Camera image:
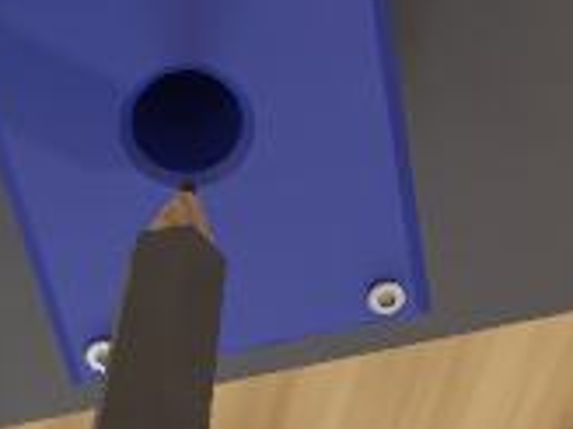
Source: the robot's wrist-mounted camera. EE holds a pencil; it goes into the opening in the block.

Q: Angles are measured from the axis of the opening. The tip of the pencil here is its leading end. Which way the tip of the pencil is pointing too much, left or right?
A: It points too much to the right.
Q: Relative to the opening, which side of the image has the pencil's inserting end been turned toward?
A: Right
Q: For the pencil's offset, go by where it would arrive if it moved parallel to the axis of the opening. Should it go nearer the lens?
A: Yes
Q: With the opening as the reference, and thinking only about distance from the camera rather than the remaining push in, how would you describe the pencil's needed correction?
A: Closer to the camera
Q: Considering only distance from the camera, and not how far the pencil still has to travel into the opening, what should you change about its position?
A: Move it closer to the camera
